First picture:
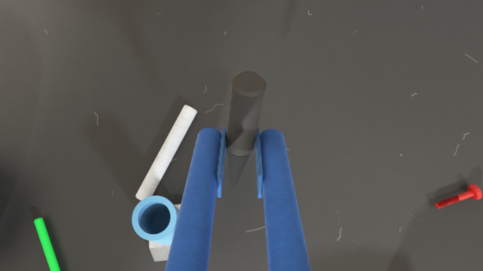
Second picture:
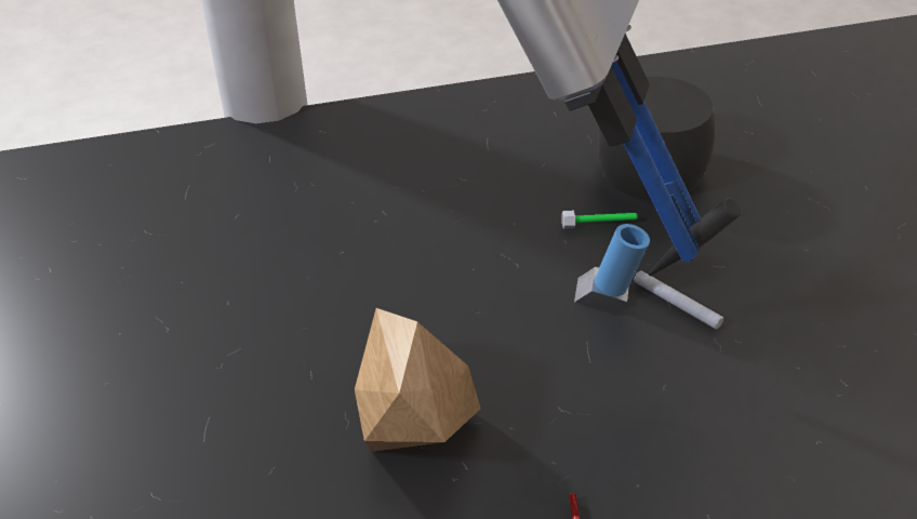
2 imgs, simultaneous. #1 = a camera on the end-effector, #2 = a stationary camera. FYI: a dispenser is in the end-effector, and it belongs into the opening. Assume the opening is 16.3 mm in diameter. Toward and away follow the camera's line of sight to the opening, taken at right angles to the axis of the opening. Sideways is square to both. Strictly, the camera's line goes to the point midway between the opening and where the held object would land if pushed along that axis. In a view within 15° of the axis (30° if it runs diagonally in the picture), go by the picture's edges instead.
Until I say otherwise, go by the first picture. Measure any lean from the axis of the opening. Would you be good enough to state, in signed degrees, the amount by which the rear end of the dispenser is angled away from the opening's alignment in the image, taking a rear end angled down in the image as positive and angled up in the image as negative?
-18°
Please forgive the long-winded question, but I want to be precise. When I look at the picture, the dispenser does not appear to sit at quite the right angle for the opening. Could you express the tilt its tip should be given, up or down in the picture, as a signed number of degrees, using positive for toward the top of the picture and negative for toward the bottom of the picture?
+18°
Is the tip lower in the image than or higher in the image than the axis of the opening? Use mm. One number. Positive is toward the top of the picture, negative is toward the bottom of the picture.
15
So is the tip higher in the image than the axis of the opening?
Yes
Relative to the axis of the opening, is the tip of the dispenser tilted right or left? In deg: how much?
5° left
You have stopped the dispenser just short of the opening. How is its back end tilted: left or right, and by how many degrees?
Right, 5°
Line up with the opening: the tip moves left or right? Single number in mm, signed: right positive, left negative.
-40
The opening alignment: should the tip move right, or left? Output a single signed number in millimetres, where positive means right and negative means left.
-40
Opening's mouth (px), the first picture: (154, 217)
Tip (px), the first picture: (233, 185)
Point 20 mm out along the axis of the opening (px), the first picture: (145, 212)
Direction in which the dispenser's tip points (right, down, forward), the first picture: [-0.09, 0.59, 0.80]
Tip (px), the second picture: (649, 274)
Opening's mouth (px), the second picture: (632, 236)
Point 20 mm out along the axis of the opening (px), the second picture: (643, 212)
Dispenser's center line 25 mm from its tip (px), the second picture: (676, 253)
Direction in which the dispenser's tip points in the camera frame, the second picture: [-0.47, 0.50, 0.73]
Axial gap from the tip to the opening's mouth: 9 mm
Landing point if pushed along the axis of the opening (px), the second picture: (644, 284)
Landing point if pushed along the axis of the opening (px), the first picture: (233, 188)
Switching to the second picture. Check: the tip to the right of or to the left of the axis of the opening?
Right
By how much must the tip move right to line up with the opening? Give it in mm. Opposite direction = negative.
-19
